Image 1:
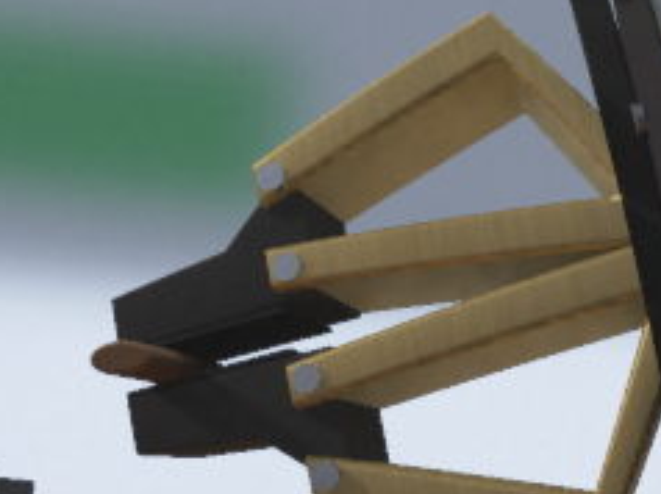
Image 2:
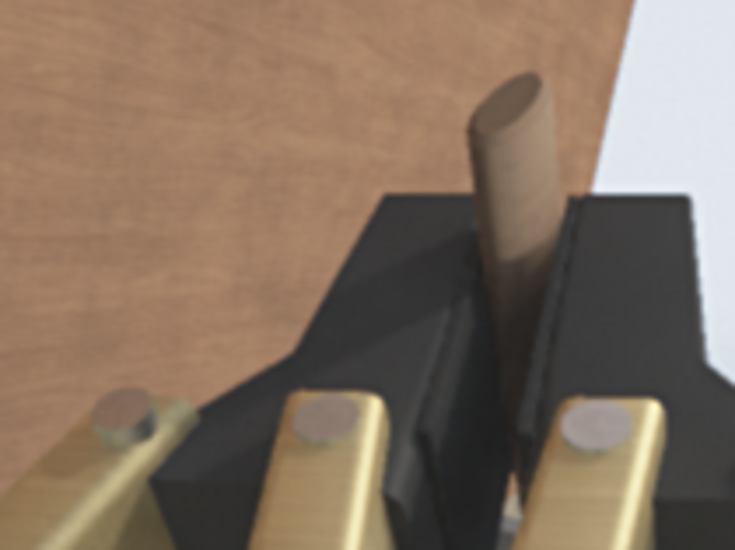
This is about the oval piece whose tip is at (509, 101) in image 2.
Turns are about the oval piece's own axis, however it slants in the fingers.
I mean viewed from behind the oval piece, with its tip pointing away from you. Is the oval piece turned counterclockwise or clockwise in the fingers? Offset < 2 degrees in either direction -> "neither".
Counterclockwise

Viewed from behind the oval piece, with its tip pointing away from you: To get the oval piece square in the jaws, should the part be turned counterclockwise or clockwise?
Clockwise

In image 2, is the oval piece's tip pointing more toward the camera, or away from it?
Toward

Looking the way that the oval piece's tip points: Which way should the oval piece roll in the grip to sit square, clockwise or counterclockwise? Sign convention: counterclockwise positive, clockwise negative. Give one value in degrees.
-13
